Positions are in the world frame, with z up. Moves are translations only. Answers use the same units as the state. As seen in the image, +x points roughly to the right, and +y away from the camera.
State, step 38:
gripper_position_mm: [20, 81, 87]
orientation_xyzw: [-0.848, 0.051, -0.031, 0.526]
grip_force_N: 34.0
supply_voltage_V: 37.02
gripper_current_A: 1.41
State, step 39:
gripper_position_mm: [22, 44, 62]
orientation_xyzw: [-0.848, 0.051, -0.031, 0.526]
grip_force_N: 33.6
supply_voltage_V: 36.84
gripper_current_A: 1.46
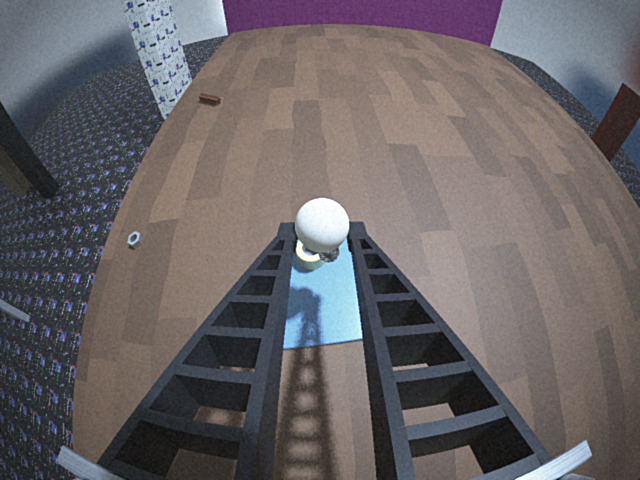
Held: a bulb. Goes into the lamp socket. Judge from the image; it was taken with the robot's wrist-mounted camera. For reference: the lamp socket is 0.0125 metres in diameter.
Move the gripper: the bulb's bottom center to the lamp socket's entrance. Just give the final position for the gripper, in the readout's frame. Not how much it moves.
[13, 65, 35]
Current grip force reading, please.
33.6 N
